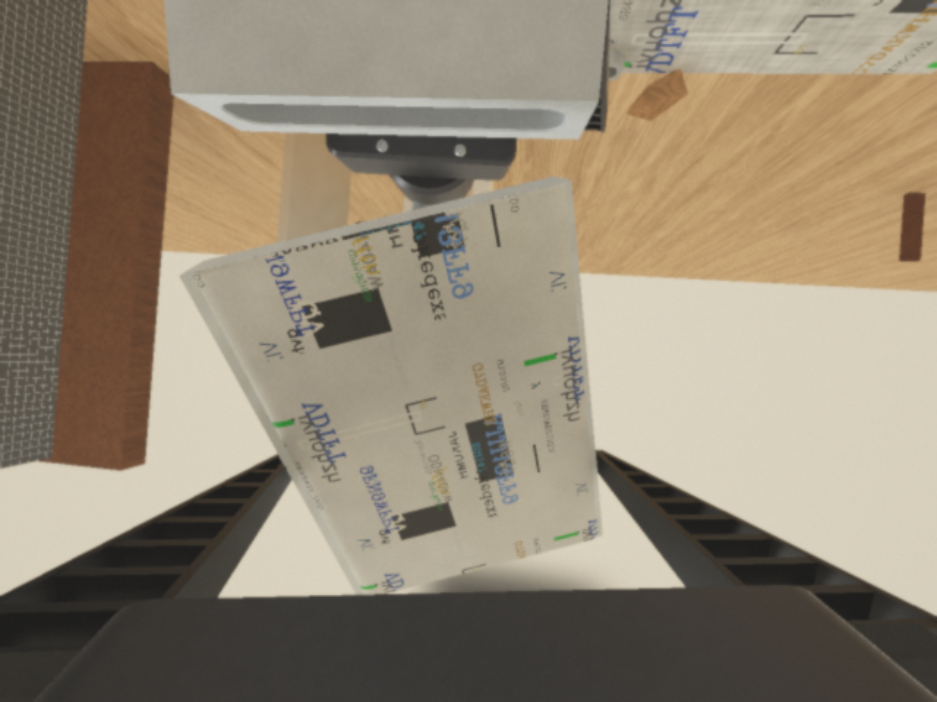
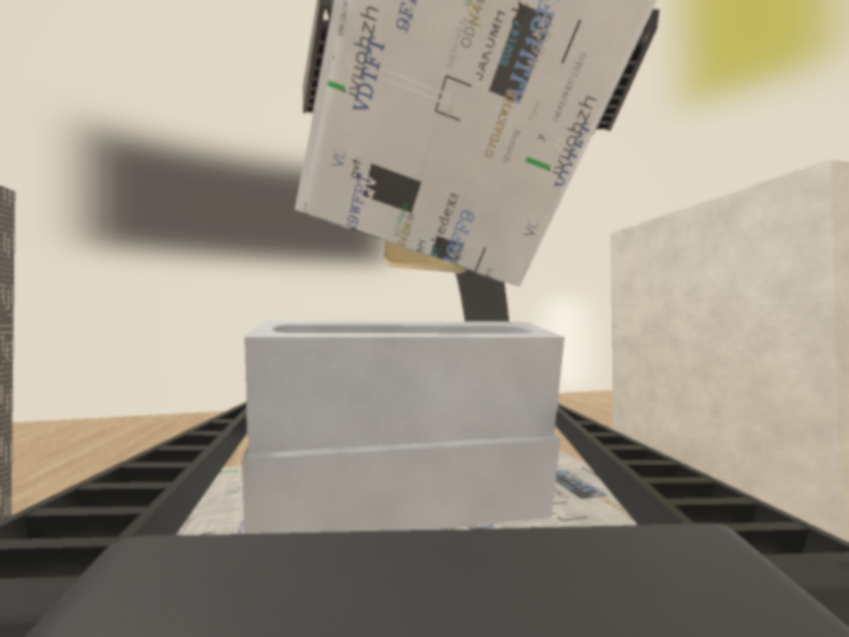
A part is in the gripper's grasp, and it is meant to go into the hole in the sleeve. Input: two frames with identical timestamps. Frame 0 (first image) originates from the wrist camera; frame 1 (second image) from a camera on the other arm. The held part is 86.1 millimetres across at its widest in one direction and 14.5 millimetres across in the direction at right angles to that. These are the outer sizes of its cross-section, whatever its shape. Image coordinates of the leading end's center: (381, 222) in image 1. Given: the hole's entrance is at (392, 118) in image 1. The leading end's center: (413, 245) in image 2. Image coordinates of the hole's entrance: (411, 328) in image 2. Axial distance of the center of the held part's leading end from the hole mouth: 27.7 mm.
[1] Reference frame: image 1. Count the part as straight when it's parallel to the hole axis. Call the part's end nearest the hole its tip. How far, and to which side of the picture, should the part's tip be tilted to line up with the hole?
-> 17° to the right
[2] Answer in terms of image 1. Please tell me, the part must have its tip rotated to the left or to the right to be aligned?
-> To the right.
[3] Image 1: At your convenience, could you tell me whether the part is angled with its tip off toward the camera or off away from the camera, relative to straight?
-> Toward
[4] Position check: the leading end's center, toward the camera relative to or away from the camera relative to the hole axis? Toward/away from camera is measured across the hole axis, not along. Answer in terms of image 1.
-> toward
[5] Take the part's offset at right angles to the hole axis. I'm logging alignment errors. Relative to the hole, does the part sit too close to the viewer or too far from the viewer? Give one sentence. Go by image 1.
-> It sits too close to the viewer.
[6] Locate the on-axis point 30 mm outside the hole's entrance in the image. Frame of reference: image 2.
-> (415, 237)
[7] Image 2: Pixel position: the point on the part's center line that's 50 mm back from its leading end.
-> (461, 100)
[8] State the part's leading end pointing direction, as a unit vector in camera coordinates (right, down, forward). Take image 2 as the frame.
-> [-0.32, 0.85, 0.41]
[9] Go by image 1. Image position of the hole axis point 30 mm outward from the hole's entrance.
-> (391, 238)
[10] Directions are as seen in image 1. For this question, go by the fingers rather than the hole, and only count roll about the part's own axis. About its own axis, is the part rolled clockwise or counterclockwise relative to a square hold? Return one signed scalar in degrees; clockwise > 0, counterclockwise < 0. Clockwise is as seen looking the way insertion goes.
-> 4
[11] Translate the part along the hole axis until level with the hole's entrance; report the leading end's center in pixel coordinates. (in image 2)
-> (410, 318)
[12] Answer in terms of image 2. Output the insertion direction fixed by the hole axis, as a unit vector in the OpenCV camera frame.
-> [-0.05, 0.98, 0.17]
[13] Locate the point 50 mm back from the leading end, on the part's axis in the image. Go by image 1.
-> (435, 401)
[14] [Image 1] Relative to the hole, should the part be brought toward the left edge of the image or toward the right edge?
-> It should be brought toward the right edge.
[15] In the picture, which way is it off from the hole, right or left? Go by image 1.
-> left
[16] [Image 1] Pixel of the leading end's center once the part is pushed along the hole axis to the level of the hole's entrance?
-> (382, 86)
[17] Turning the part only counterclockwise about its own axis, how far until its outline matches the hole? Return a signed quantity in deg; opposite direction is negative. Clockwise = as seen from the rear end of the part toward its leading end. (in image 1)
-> 11
